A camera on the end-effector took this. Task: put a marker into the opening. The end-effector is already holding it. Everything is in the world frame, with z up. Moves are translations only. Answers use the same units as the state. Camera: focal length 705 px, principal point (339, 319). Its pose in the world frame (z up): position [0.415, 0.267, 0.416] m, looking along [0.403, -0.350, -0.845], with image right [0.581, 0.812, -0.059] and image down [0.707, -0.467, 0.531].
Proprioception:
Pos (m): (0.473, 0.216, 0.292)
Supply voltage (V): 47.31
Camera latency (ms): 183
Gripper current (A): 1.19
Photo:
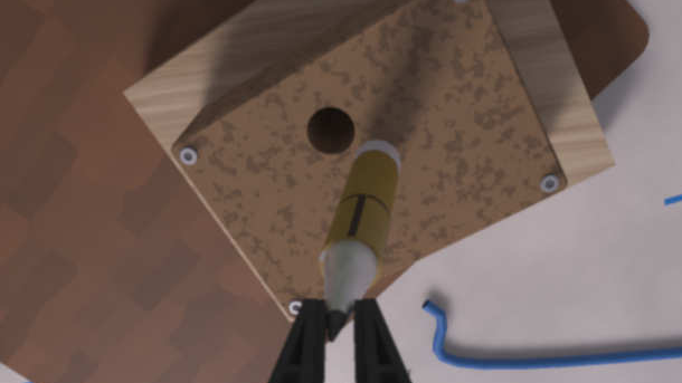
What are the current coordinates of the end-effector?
(0.473, 0.216, 0.292)
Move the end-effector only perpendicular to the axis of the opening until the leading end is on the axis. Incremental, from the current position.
(-0.015, -0.008, 0.000)
